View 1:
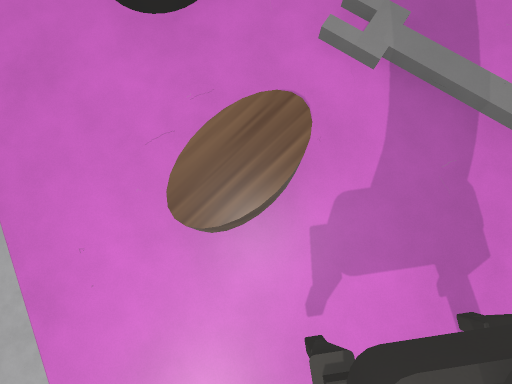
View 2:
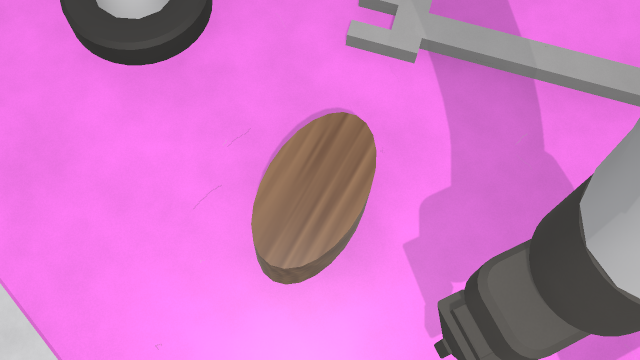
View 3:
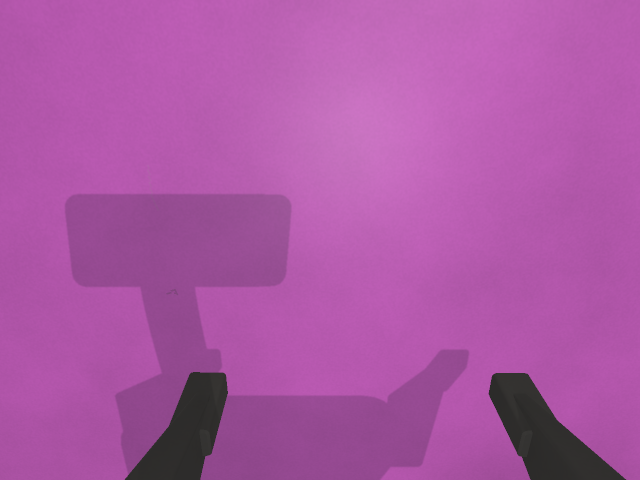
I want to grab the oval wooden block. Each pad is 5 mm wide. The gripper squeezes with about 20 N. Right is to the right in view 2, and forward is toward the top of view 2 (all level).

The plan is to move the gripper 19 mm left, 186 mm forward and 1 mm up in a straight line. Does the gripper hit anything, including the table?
No.
